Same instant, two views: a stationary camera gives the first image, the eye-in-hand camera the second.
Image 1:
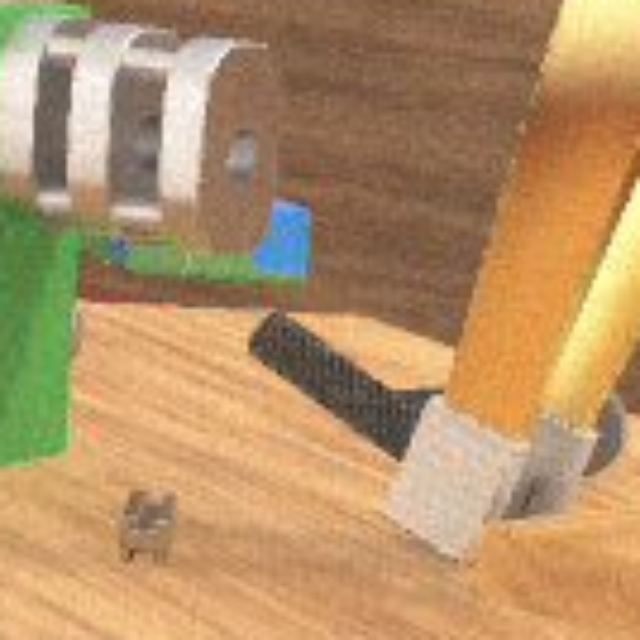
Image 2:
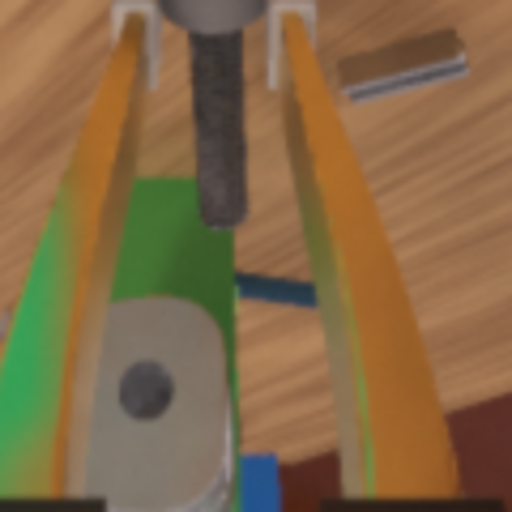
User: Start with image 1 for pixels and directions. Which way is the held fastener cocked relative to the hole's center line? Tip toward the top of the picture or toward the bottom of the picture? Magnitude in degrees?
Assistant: up, 24.5 degrees
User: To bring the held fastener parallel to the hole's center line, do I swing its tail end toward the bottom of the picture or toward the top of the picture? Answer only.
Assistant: up
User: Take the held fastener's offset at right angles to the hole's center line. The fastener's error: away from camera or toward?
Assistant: Toward the camera.
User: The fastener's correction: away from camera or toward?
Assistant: Away from the camera.
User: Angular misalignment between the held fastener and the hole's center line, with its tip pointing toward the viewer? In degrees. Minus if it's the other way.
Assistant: +2.5
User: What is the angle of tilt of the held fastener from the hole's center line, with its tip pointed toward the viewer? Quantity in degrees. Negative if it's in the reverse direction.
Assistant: +2.5
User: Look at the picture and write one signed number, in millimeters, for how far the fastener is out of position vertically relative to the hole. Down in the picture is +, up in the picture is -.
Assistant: +28.6 mm
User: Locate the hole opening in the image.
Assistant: [242, 158]
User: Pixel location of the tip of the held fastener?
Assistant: [264, 330]
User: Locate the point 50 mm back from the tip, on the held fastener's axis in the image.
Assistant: [489, 493]
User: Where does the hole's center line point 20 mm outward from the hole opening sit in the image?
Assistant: [343, 174]
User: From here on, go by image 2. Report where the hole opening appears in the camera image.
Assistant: [146, 390]
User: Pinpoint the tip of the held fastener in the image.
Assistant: [223, 213]
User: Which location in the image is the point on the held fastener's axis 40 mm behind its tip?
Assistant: [215, 38]
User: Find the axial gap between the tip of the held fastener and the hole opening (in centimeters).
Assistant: 1.49 cm
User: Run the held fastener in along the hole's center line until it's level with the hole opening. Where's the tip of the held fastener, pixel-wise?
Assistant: [227, 243]
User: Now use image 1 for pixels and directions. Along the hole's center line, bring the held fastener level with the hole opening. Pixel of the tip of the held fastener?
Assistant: [187, 317]
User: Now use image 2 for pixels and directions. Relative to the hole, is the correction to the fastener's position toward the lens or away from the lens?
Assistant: Toward the lens
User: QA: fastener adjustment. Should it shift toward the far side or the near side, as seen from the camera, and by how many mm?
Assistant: Near side, 23.2 mm
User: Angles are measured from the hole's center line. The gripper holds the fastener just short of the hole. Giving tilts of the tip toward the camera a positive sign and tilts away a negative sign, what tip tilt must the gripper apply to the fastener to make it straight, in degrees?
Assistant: -24.1°
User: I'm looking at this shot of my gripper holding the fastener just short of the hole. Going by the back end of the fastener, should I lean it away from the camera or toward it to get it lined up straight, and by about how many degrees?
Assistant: Toward the camera, 24.1°
